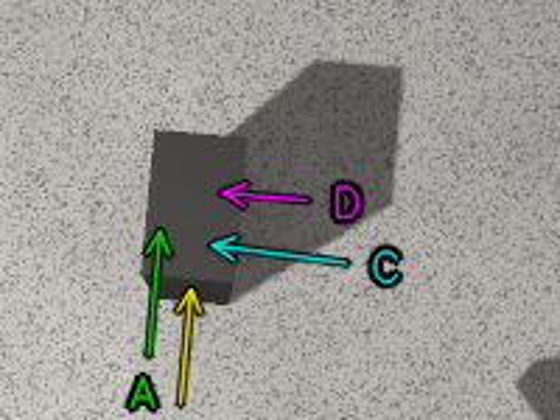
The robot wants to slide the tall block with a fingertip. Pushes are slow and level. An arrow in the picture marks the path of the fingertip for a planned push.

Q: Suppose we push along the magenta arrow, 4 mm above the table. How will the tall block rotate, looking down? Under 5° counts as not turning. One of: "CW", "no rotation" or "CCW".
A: CCW

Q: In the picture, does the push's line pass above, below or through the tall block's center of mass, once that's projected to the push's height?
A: Above it

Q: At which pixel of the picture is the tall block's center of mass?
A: (195, 228)

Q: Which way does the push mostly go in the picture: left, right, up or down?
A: left

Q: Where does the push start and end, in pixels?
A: From (308, 200) to (223, 192)
